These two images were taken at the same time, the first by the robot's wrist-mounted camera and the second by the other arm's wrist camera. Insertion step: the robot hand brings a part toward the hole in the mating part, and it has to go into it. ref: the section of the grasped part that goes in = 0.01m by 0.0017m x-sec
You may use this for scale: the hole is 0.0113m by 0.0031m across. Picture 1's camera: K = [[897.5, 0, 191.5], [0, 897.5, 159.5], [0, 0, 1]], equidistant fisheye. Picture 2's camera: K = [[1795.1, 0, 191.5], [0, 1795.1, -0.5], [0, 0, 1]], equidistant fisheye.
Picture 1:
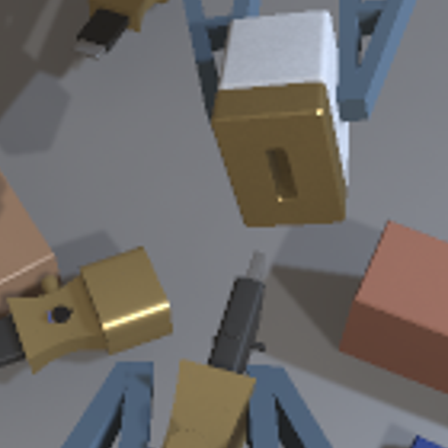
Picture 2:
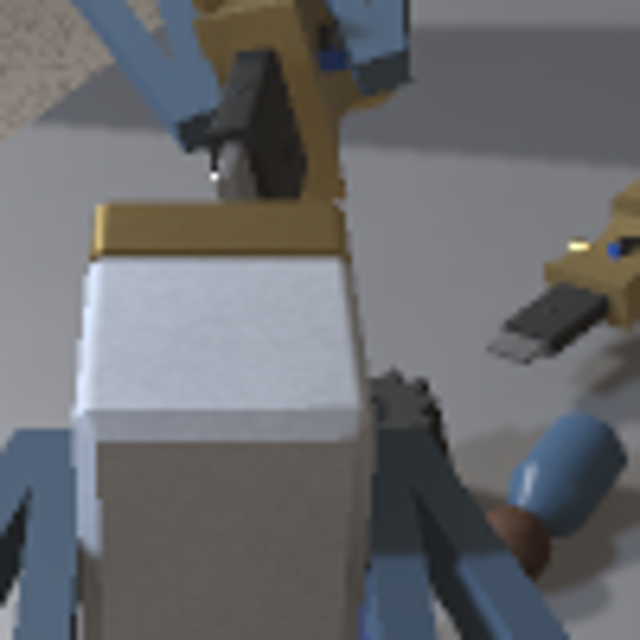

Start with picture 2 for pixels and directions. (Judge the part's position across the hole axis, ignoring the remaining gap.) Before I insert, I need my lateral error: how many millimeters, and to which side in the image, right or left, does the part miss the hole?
1.9 mm, right
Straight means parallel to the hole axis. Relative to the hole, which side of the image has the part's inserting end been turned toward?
Left
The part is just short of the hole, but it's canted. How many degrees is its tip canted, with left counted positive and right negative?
+9.1°
